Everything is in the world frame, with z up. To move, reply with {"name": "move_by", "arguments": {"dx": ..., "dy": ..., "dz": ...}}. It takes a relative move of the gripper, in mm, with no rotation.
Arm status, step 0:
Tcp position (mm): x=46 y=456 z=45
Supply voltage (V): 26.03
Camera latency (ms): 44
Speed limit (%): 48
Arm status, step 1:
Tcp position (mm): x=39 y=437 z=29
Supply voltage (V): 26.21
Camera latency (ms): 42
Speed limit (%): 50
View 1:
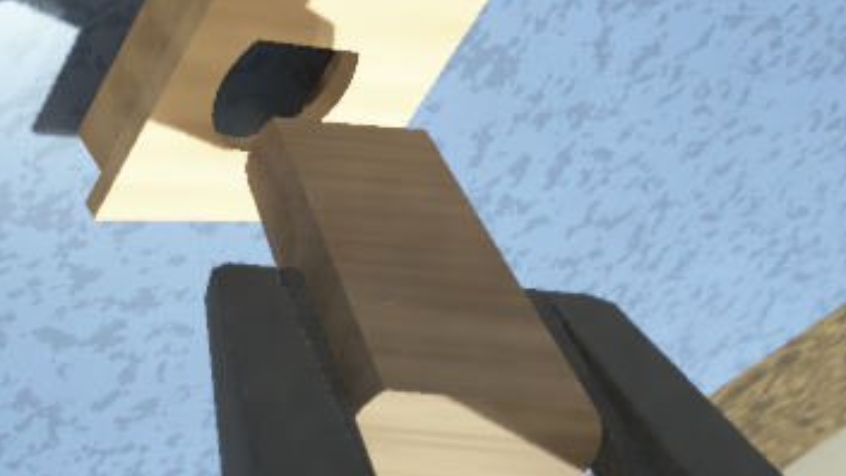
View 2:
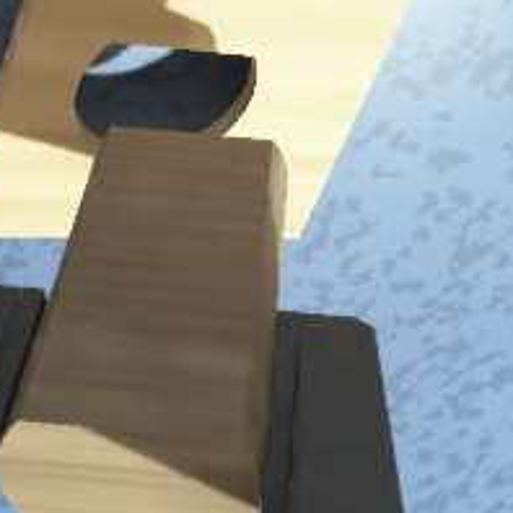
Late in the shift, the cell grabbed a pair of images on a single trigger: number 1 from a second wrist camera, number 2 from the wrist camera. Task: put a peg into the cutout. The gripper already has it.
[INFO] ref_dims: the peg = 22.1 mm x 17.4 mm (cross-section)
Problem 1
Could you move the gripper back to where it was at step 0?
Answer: {"name": "move_by", "arguments": {"dx": 7, "dy": 19, "dz": 16}}
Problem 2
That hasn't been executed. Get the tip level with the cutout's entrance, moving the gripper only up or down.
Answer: {"name": "move_by", "arguments": {"dx": 0, "dy": 0, "dz": -10}}
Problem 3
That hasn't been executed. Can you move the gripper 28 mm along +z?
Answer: {"name": "move_by", "arguments": {"dx": 0, "dy": 0, "dz": 28}}
